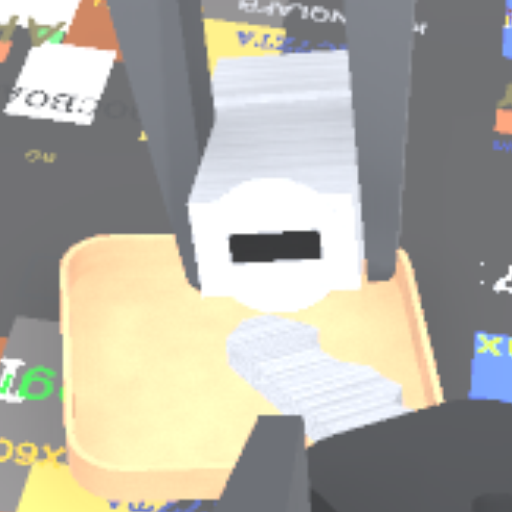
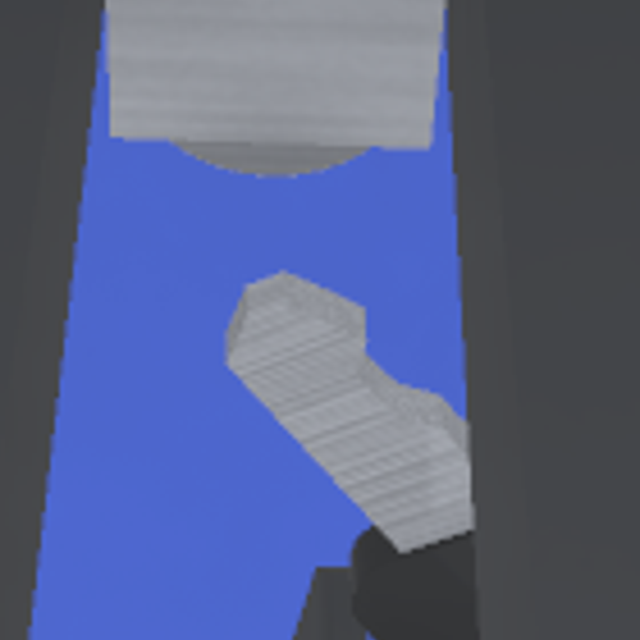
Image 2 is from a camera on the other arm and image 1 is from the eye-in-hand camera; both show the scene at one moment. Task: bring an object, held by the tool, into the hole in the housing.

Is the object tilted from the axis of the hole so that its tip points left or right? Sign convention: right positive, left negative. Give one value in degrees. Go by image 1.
-29
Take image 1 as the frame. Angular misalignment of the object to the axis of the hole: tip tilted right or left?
Left
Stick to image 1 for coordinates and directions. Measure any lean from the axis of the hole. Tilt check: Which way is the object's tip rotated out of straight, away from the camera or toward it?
The tip is rotated 12° away from the camera.
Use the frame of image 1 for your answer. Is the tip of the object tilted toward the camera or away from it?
away
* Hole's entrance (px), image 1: (275, 246)
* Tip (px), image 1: (256, 329)
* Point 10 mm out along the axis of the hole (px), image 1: (266, 288)
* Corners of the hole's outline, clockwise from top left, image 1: (227, 234), (319, 229), (322, 258), (231, 263)
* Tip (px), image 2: (265, 295)
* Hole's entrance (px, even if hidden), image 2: (272, 71)
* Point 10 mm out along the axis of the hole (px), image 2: (268, 193)
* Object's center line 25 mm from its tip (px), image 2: (456, 511)
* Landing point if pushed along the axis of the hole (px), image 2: (272, 73)
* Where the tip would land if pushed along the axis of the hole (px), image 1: (275, 245)
